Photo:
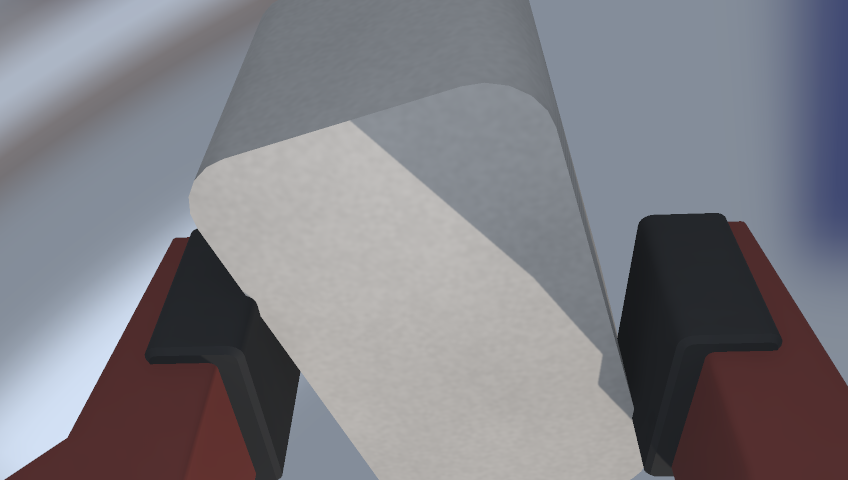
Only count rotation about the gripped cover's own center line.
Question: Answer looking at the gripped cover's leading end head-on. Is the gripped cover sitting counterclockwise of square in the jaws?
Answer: No
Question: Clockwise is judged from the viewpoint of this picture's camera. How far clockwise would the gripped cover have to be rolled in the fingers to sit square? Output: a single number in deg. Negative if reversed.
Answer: 17
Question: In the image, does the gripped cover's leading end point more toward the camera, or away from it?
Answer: Away
